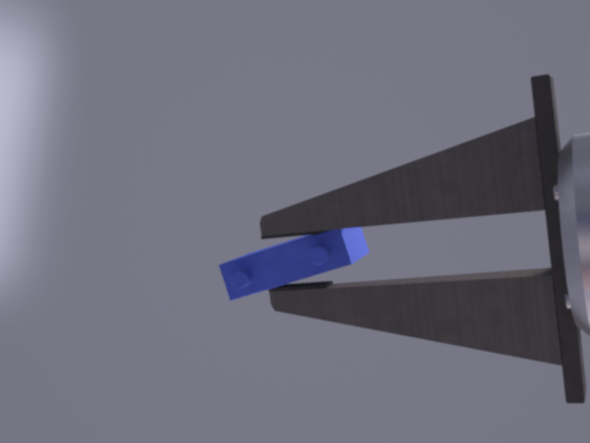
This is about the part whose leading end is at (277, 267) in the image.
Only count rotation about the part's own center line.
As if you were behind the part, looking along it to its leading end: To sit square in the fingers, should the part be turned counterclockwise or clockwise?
counterclockwise

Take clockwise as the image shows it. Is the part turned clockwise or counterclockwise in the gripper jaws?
counterclockwise

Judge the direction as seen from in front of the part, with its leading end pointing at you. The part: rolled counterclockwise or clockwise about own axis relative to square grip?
counterclockwise

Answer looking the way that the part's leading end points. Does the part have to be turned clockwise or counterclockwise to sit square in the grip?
counterclockwise
